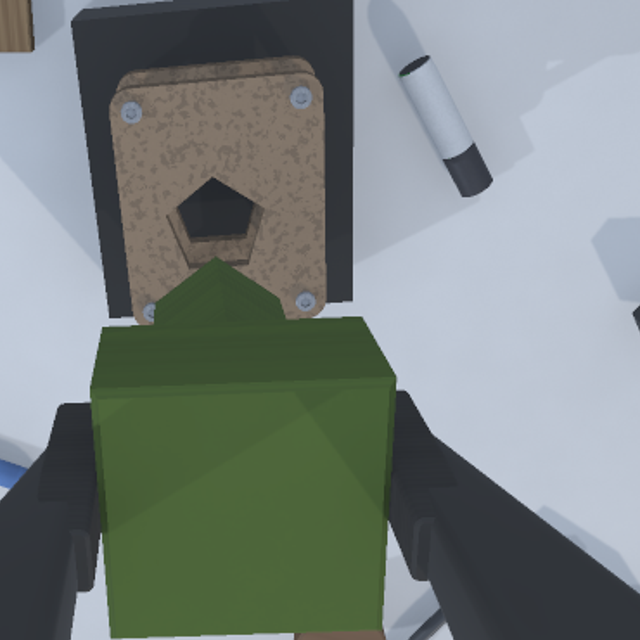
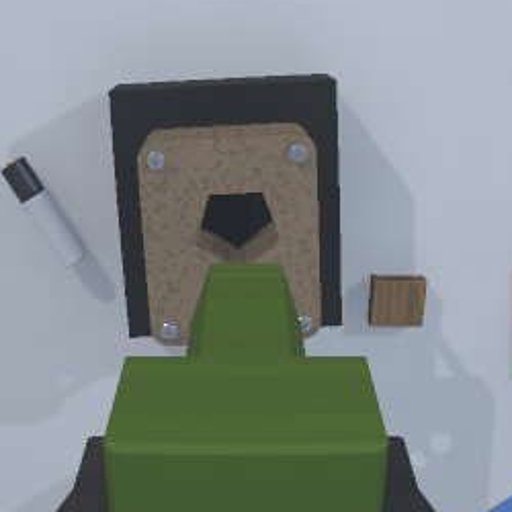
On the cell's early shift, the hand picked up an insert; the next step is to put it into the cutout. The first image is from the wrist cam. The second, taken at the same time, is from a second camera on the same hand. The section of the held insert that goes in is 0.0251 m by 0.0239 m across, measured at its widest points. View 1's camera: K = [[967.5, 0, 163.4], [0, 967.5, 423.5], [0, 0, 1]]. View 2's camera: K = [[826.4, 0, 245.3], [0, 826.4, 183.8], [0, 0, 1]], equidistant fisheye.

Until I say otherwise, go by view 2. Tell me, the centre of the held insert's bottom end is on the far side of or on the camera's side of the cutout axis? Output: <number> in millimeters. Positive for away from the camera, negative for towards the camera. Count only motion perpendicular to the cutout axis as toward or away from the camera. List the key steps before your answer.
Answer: View 2: tip at (245, 304), cutout at (237, 229)
View 1: tip at (217, 317), cutout at (216, 227)
Let g be the gap along the axis, d the offset away from view 2's camera, and s the offset to the right in view 2
s ≈ 0.0 mm
In view 2 it looks 17.1 mm out along the axis: 0.26 g + 0.97 d = 17.1
In view 1 it looks 18.1 mm out along the axis: 0.31 g - 0.95 d + 0.1 s = 18.1
Solving: g = 61.7 mm, d = 1.1 mm
Answer: 1.1

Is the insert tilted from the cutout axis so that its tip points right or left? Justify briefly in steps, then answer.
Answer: Tip at (245, 304)
50 mm back along its center line: (245, 428)
If it were straight, that would be at (256, 405)
The difference has a component of 13.6 px left
At about 5.87 px/mm, that's 13.6 / 5.87 = 2.3 mm
Its back end leans asin(2.3 / 50) = 3° that way, so its tip points right
Answer: Right

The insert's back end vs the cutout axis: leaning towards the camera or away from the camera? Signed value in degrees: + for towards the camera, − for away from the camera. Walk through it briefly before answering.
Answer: If it were straight, the insert would be seen about 20° from end-on
It's seen about 25° from end-on
Its back end leans 25 - 20 = 5° away from the camera, so its tip points towards the camera
Answer: -5

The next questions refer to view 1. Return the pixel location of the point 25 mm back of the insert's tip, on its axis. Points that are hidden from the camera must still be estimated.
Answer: (223, 361)

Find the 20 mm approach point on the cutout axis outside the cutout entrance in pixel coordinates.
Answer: (216, 254)

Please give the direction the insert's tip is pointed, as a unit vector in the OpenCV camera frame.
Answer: [0.01, -0.41, 0.91]

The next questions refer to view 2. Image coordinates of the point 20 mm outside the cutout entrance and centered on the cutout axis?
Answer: (239, 248)

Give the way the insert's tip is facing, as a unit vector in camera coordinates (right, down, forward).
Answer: [0.00, -0.29, 0.96]

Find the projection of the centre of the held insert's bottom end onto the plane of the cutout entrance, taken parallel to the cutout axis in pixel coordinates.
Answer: (238, 233)

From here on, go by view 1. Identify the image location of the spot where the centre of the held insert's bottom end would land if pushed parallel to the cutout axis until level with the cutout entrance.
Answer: (215, 223)

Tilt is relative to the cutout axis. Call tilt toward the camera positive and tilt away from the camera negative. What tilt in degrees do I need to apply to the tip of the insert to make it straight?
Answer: +5°

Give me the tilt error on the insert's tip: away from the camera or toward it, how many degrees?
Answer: Away from the camera, 5°
